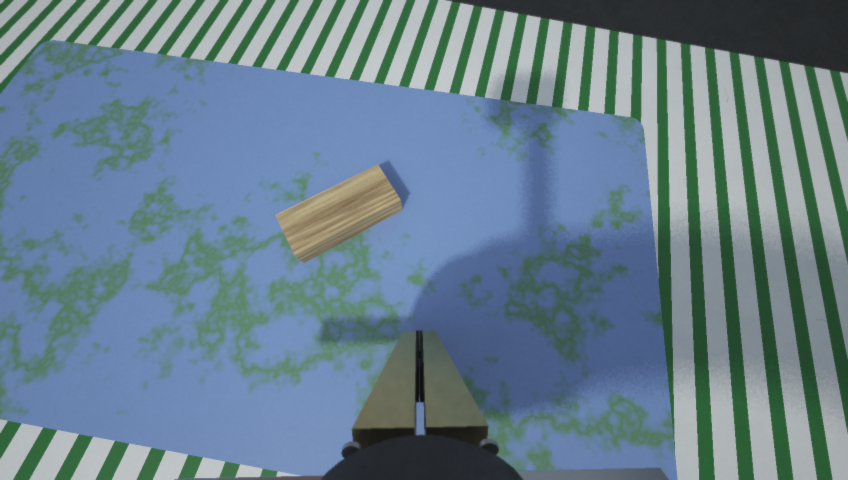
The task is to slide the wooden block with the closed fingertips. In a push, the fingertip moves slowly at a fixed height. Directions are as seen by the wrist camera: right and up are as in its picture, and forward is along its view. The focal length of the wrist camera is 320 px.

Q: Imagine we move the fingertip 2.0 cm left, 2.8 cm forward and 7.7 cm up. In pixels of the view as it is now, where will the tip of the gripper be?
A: (384, 192)

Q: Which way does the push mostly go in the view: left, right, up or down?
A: up

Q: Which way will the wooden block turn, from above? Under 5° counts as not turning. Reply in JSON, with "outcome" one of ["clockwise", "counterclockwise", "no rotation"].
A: {"outcome": "counterclockwise"}
